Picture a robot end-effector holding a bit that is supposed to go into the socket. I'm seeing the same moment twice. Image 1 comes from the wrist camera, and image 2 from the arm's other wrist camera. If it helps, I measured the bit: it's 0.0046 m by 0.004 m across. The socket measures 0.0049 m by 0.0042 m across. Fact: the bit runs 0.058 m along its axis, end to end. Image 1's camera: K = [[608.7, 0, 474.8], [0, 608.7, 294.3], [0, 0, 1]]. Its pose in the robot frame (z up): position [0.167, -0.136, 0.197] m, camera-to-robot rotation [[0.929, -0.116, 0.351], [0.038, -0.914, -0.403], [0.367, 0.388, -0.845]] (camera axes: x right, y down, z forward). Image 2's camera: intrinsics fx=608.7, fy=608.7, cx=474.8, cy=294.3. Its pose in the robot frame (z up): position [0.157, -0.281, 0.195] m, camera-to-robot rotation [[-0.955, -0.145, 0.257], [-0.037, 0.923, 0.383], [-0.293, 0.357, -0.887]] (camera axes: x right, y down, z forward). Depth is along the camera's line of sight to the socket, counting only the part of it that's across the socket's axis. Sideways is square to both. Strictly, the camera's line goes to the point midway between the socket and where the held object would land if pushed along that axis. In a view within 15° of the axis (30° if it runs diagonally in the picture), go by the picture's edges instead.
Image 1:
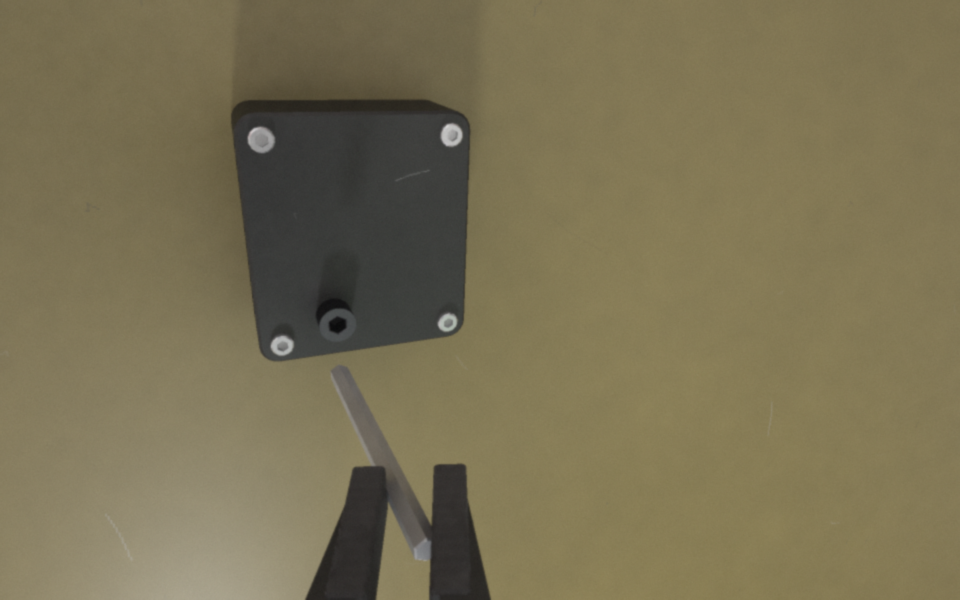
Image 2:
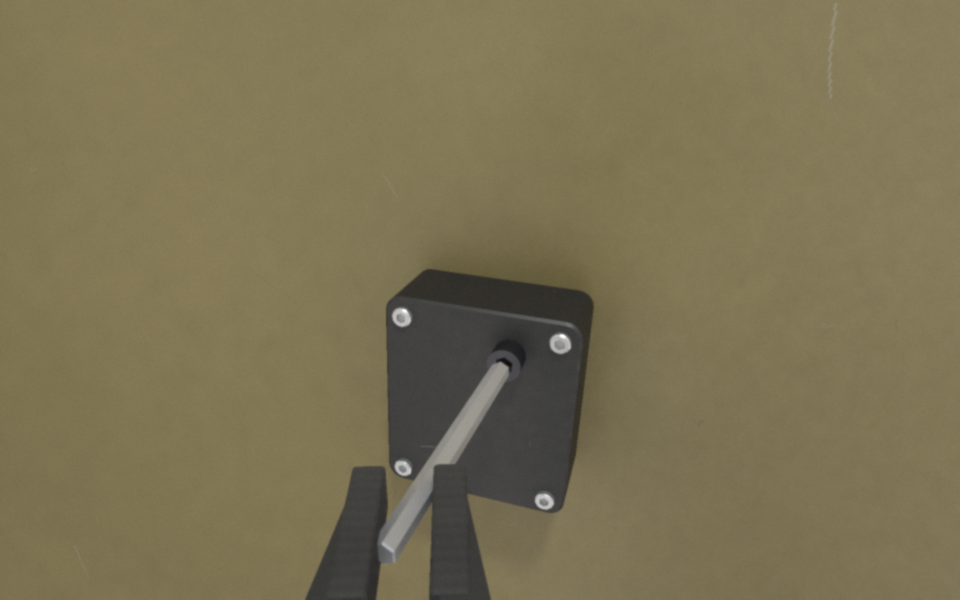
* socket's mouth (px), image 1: x=338, y=325
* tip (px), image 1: x=339, y=372
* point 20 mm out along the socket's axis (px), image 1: x=354, y=364
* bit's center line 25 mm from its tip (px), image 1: x=368, y=431
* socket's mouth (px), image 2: x=503, y=366
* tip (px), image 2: x=500, y=369
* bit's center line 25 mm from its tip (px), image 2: x=462, y=430
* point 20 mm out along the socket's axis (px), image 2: x=481, y=406
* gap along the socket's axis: 12.3 mm
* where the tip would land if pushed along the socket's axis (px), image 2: x=513, y=346
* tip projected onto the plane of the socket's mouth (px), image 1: x=330, y=347

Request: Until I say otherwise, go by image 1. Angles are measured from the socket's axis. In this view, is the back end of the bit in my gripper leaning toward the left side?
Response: No

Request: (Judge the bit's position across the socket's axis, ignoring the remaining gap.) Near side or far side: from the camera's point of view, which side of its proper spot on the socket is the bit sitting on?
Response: Far side

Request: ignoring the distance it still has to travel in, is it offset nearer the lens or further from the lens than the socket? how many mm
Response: further from the lens, 5.2 mm

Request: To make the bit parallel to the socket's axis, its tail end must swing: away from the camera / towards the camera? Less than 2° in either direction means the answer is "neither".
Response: neither

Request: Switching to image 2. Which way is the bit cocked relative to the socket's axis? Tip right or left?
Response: right
